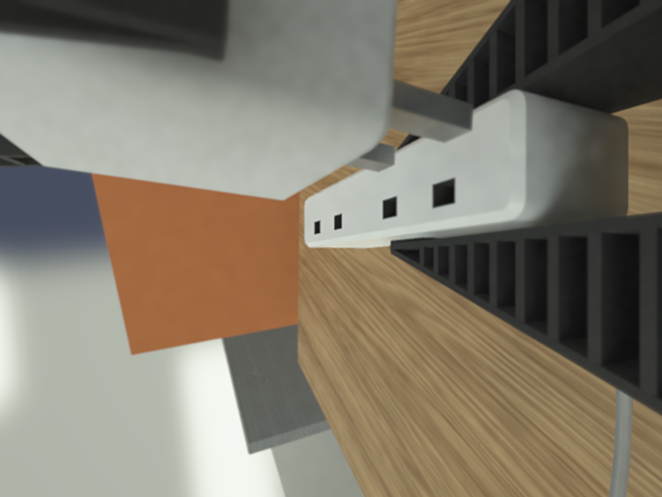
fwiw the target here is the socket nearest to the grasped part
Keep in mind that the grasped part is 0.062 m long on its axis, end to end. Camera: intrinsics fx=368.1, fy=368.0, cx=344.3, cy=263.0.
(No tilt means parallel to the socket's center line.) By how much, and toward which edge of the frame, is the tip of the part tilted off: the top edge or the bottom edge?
4° toward the bottom edge

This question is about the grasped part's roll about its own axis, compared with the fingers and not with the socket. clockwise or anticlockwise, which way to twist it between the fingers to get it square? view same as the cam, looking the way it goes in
clockwise

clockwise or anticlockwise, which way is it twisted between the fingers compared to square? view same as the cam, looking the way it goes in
anticlockwise

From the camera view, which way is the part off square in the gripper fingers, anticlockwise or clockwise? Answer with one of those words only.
anticlockwise

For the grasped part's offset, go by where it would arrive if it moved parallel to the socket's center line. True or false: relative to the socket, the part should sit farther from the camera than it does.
True

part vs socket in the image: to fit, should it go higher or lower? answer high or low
low

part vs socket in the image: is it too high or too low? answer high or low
high

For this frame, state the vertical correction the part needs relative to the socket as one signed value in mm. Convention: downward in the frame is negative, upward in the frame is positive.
-11.6 mm
